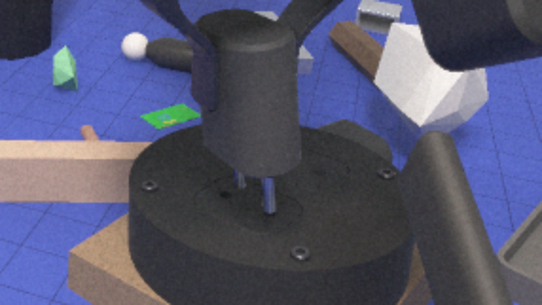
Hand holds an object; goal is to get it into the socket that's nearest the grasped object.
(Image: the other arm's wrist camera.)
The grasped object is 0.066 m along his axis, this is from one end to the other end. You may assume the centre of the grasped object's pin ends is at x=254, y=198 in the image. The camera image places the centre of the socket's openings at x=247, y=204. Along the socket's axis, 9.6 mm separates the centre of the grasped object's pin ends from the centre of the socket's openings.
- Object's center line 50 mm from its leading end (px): x=244, y=71
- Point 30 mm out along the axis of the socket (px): x=252, y=133
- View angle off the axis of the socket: 58°
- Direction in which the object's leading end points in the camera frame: [0.14, 0.92, 0.37]
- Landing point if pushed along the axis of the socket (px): x=252, y=220
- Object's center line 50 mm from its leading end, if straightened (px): x=264, y=69
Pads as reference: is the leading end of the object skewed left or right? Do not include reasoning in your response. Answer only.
Right
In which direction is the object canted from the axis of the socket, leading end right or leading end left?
Right
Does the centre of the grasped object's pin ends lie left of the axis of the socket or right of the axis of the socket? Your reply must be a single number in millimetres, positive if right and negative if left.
+2.5
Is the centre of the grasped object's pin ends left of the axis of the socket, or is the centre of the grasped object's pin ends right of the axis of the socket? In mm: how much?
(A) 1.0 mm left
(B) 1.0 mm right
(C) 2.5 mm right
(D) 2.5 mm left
C
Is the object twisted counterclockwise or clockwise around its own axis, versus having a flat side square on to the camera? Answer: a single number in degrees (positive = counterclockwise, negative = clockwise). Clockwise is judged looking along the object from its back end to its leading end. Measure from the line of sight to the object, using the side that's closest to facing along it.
+31
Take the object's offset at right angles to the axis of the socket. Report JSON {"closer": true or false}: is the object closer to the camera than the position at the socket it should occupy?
{"closer": true}
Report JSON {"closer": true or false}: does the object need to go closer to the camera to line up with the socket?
{"closer": false}
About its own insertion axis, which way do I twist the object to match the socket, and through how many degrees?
Counterclockwise, through 25 degrees.
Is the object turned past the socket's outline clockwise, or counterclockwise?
clockwise
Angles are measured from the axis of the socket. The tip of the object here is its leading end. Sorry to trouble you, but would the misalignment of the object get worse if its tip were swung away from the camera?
Yes
